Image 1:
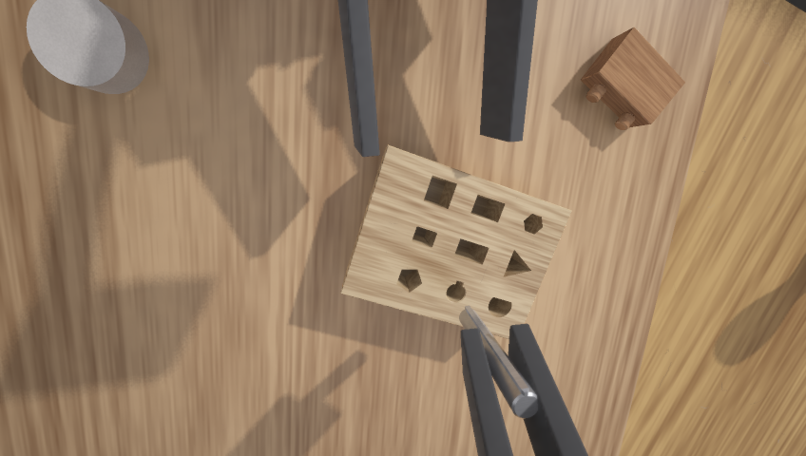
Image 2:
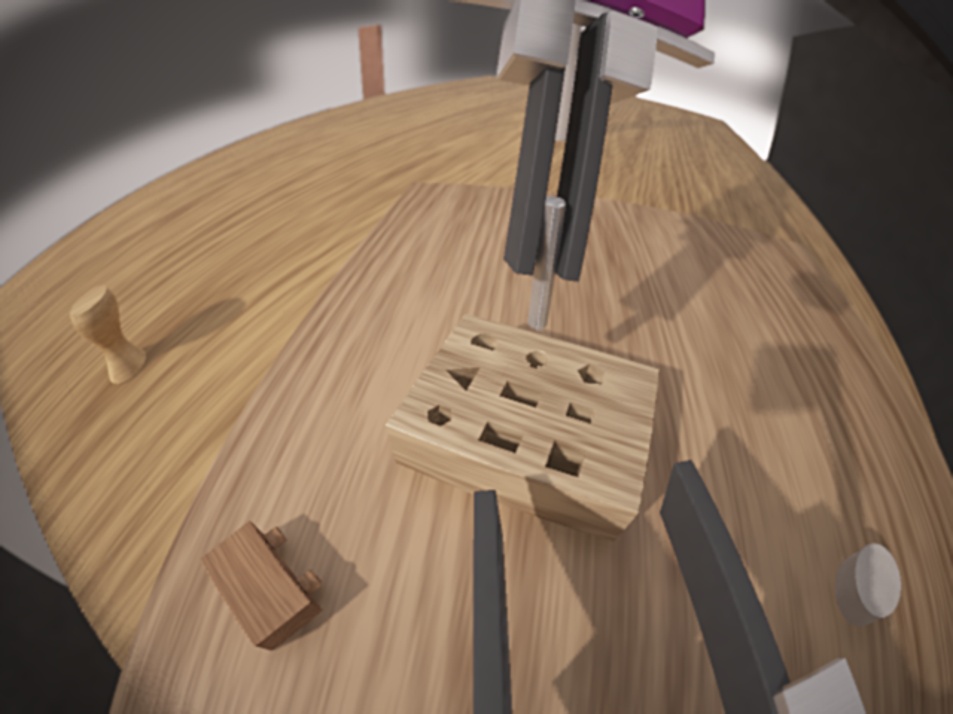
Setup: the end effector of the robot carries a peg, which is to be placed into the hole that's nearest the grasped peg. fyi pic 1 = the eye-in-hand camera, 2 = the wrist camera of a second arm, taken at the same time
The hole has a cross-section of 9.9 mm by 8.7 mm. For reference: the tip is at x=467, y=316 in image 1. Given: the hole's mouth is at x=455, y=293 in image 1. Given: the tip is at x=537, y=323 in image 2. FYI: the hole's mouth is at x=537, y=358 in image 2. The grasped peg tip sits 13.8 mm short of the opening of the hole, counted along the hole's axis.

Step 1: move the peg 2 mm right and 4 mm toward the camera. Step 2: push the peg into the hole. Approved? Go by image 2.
No. Roll the peg 26.1° clockwise, as seen from its tail end. Then make that move, and push it straight in.
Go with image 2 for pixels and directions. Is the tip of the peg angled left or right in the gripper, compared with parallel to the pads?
right
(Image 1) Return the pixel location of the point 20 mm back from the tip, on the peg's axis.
x=485, y=343
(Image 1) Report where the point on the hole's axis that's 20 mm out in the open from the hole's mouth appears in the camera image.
x=469, y=313
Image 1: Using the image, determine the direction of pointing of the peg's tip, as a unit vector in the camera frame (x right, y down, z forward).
[-0.10, -0.19, 0.98]
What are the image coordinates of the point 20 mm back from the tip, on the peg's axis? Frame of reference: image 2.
x=543, y=279
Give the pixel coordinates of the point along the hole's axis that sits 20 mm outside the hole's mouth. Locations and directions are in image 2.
x=543, y=318
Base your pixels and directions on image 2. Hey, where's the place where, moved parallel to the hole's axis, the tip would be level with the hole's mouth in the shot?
x=533, y=350
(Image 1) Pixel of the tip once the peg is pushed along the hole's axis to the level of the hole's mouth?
x=458, y=302
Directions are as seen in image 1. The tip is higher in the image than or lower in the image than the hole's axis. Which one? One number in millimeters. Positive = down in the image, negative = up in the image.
4
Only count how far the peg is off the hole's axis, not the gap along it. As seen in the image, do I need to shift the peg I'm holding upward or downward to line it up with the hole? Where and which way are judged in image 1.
upward
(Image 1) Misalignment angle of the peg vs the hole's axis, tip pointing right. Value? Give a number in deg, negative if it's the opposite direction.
0.1
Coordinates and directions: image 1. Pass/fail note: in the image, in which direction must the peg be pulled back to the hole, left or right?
Left
